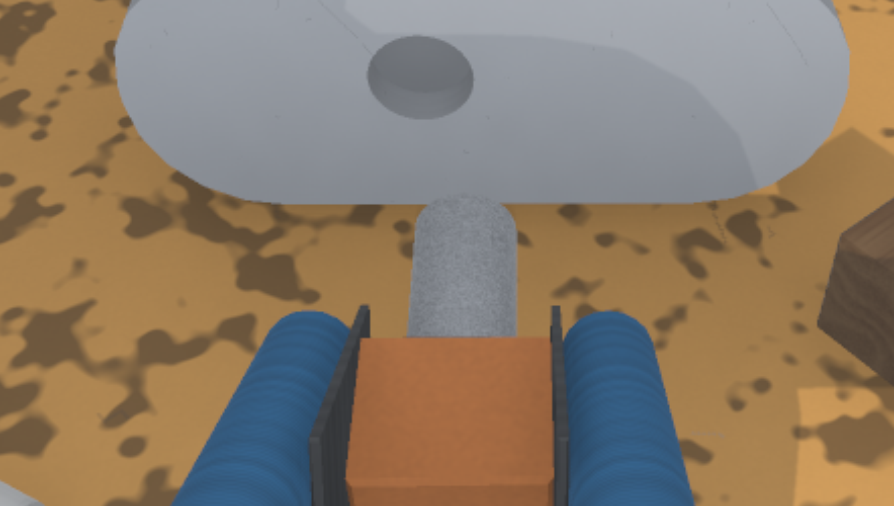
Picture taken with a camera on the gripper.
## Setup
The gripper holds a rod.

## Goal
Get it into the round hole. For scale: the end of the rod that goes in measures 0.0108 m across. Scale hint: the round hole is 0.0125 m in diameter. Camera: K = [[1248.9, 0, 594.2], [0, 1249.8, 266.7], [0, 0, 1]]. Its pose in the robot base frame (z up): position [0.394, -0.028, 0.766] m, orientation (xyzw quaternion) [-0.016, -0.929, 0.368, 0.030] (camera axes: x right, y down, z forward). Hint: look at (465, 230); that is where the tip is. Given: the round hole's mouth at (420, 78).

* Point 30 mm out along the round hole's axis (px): (408, 262)
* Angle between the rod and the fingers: 29 degrees
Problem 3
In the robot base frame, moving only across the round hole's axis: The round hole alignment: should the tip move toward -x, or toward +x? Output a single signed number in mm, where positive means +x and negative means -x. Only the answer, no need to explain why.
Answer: 5.7
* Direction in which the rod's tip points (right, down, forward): [-0.04, -0.72, 0.69]
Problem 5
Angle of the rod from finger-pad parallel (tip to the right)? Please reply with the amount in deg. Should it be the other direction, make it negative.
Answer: -1
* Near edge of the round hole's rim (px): (422, 35)
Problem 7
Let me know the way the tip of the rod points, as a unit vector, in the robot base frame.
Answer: [-0.01, -1.00, -0.01]
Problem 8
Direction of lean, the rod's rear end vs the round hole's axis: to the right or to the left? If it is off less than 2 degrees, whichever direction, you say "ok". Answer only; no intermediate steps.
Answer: ok
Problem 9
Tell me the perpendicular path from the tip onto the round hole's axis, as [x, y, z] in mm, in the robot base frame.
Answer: [5.7, 0.0, 2.2]
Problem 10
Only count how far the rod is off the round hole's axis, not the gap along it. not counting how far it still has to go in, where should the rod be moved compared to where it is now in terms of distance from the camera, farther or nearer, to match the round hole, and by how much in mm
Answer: nearer, 1.7 mm
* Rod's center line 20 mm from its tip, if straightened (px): (462, 377)
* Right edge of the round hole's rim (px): (473, 82)
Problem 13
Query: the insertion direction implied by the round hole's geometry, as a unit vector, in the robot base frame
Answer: [0.00, -1.00, 0.00]
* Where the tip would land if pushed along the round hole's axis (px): (469, 93)
